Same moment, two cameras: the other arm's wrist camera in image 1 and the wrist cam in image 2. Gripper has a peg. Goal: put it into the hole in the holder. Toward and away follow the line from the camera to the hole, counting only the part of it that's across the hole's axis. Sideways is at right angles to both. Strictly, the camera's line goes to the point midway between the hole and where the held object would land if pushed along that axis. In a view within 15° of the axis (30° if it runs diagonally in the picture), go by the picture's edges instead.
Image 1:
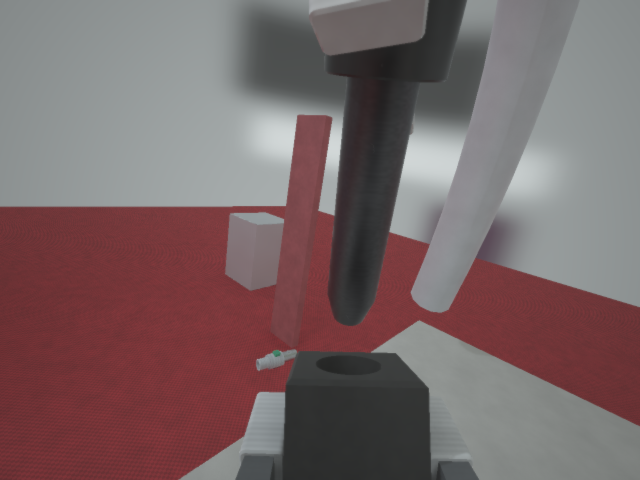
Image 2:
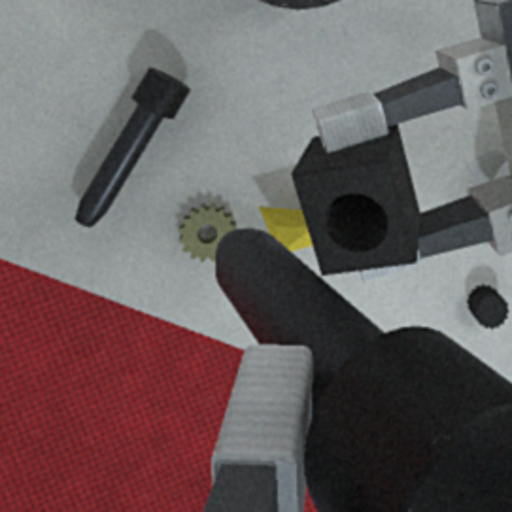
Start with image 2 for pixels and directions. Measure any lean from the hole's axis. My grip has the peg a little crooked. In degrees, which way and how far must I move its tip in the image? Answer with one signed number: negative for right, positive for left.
-28°
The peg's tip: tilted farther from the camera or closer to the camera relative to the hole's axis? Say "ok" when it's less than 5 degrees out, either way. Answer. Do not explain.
Farther
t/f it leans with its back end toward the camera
true
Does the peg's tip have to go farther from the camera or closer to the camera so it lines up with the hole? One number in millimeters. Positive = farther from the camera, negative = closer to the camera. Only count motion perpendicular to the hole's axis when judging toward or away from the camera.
-18.3
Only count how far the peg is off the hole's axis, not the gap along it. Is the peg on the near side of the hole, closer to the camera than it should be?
No
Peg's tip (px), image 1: (348, 313)
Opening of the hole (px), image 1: (348, 364)
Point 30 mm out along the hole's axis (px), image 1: (349, 261)
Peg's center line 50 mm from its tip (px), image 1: (365, 201)
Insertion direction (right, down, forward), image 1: [-0.02, 0.99, -0.12]
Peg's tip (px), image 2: (237, 250)
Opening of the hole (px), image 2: (356, 223)
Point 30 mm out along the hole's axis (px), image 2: (337, 288)
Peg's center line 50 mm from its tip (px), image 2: (305, 326)
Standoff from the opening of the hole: 10.5 mm
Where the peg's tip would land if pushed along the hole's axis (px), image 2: (249, 231)
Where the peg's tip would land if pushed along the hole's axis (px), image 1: (348, 340)
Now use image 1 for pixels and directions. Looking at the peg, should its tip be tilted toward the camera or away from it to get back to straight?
toward
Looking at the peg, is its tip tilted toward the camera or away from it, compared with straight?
away
